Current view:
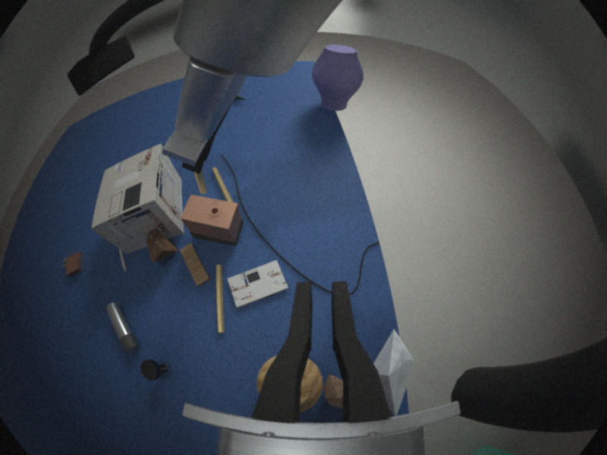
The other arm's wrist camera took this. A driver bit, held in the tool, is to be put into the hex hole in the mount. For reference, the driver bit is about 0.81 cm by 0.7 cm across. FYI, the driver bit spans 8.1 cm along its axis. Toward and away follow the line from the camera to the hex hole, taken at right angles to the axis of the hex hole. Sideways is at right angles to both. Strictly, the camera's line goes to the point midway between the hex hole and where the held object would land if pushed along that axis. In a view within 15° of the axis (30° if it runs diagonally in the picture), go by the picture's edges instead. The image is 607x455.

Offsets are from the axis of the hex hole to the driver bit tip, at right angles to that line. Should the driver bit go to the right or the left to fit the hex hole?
It should go to the right.

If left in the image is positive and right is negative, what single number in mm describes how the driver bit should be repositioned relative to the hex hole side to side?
-2.9 mm

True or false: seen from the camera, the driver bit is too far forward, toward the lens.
False

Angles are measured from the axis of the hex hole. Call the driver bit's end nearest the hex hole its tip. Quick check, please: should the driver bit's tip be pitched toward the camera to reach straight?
No

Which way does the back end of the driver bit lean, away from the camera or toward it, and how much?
Away from the camera, 5 degrees.

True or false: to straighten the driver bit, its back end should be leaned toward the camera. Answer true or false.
true
